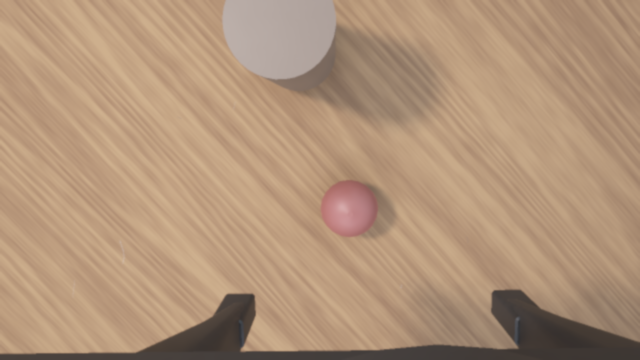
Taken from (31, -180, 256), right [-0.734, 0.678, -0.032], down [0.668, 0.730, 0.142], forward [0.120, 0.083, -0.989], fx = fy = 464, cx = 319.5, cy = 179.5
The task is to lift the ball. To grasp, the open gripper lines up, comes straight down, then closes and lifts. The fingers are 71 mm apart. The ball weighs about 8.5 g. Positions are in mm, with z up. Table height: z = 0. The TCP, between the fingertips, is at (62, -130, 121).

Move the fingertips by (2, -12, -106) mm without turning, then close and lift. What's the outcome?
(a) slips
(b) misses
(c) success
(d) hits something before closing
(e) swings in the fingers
c

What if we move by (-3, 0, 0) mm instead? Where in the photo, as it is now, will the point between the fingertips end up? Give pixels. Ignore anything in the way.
(380, 297)

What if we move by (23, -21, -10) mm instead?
(275, 290)

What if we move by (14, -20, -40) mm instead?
(301, 248)

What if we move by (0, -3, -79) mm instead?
(355, 231)

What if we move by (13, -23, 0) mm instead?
(288, 277)

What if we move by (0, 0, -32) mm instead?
(365, 268)
